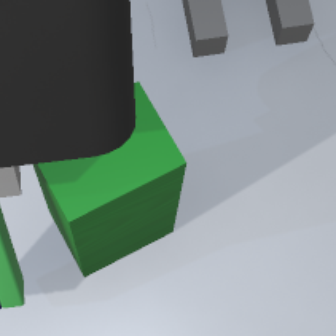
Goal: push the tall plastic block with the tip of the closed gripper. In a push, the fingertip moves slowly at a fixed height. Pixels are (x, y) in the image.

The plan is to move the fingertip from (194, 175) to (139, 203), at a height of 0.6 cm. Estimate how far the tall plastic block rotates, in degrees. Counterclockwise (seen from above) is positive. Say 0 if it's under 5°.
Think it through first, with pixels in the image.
In the image, it goes mostly left.
The center of mass is at (108, 191). Projected to the push's height, it's at (110, 217).
The push's line passes through the center of mass.
Pushing left, through the center of mass, slides it with almost no turn.
Answer: 0
